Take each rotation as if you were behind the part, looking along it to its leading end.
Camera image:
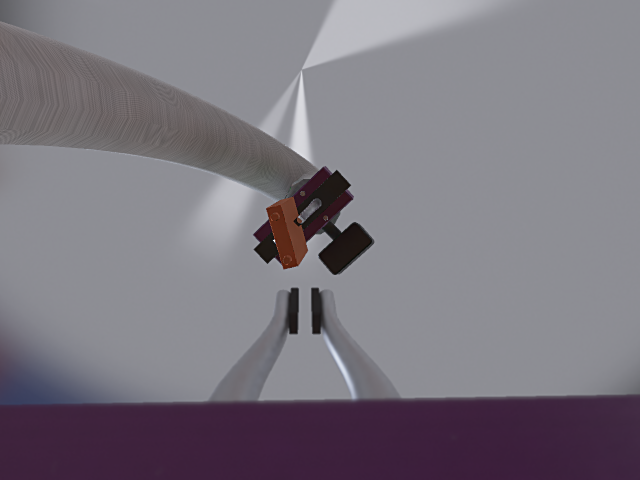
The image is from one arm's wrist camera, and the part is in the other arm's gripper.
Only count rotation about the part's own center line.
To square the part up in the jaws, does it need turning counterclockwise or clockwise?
Clockwise
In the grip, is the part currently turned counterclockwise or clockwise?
Counterclockwise
